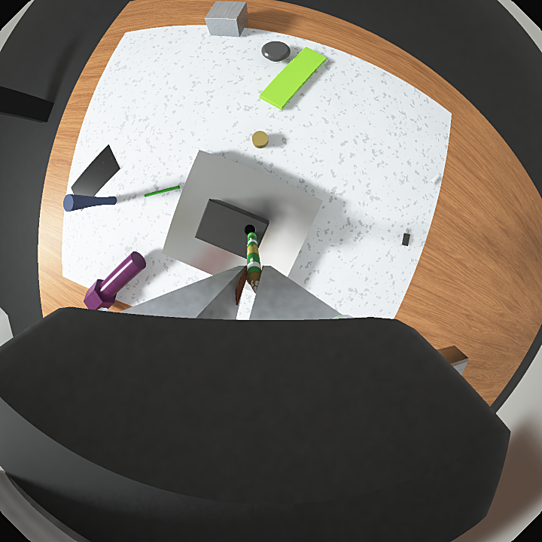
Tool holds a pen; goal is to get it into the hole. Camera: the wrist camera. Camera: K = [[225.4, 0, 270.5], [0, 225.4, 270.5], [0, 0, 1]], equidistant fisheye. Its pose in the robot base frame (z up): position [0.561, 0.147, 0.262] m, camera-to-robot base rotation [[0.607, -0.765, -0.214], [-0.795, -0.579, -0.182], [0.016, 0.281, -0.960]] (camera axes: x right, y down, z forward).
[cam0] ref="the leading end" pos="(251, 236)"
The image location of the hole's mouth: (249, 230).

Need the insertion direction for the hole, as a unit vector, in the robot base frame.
[0.00, 0.00, -1.00]
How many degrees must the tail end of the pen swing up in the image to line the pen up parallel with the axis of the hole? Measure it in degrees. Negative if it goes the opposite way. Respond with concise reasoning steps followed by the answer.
Leading end at (251, 236)
50 mm back along its center line: (252, 250)
If it were straight, that would be at (246, 246)
The difference has a component of 4.5 px down in the image
At about 1.49 px/mm, that's 4.5 / 1.49 = 3.0 mm
Its tail end leans asin(3.0 / 50) = 3° that way, so its leading end points up in the image
Final answer: 3
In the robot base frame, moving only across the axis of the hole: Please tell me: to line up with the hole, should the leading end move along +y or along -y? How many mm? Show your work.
Move right ≈ -1.7 mm, along [0.61, -0.79, 0.00]
Move down in the image ≈ -5.5 mm, along [-0.79, -0.61, 0.00]
y: -1.7 × -0.79 + -5.5 × -0.61 = 4.7 mm
Final answer: +y, 4.7 mm
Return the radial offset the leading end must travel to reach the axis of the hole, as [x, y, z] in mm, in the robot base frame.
[3.3, 4.6, 0.0]
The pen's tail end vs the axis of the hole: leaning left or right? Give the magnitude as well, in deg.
Right, 4°
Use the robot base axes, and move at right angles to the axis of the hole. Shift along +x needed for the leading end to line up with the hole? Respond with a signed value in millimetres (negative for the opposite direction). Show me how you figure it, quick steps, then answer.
Move right ≈ -1.7 mm, along [0.61, -0.79, 0.00]
Move down in the image ≈ -5.5 mm, along [-0.79, -0.61, 0.00]
x: -1.7 × 0.61 + -5.5 × -0.79 = 3.3 mm
Final answer: 3.3
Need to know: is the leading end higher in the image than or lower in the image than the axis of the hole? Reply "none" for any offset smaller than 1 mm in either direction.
Lower
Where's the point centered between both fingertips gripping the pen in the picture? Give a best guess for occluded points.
(254, 271)
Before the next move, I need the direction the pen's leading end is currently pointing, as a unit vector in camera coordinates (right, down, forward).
[-0.09, -0.34, 0.94]
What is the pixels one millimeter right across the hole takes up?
1.1
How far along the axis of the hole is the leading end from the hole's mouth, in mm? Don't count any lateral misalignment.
Hard to tell when looking along the axis: roughly 0 to 3 mm. A side view would settle it.
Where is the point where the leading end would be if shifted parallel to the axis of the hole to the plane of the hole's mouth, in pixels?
(251, 236)
